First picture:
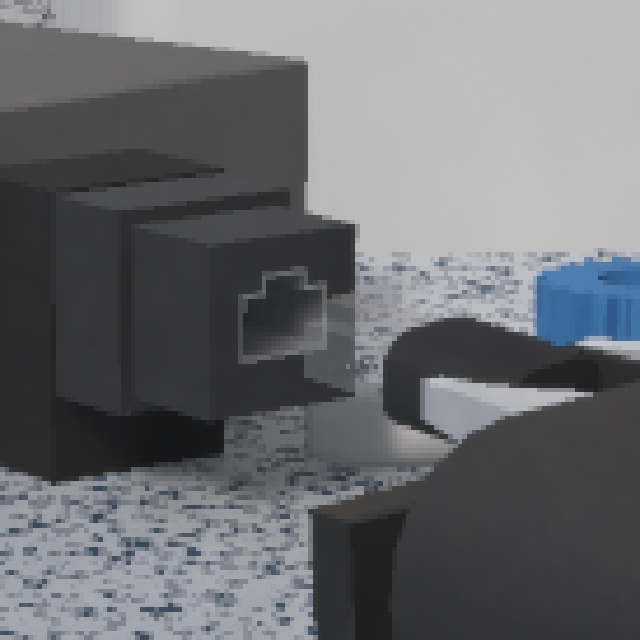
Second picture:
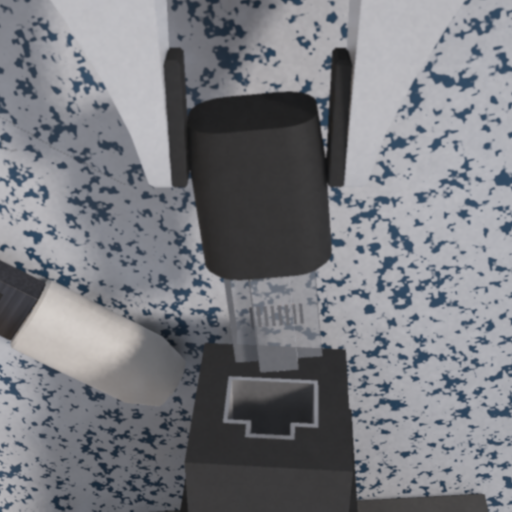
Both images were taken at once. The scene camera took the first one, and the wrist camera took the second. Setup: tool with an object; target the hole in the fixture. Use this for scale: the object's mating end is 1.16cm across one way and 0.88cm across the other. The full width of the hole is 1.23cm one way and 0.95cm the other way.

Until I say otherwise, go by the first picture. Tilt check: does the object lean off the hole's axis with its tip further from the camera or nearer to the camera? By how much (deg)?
7 deg nearer
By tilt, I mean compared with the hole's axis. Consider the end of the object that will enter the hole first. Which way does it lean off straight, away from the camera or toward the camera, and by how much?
Toward the camera, 7°
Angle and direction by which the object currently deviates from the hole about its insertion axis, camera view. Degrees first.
4° counterclockwise
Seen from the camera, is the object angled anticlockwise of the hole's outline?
Yes
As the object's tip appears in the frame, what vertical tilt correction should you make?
Tip tilted down
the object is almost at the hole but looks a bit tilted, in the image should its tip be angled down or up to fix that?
its tip should be angled down.
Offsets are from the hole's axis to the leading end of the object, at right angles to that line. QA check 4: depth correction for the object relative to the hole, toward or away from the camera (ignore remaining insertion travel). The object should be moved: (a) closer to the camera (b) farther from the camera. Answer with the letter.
b
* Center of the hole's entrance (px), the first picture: (283, 322)
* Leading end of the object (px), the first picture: (337, 339)
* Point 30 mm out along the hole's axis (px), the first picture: (442, 365)
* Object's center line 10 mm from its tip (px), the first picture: (397, 358)
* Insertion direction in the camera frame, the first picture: [-0.57, -0.23, 0.79]
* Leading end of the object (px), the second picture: (278, 343)
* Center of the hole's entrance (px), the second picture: (271, 401)
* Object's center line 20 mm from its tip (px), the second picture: (264, 220)
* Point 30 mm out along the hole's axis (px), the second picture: (274, 236)
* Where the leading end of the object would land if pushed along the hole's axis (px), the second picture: (277, 401)
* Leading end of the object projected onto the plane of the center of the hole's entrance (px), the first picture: (278, 323)
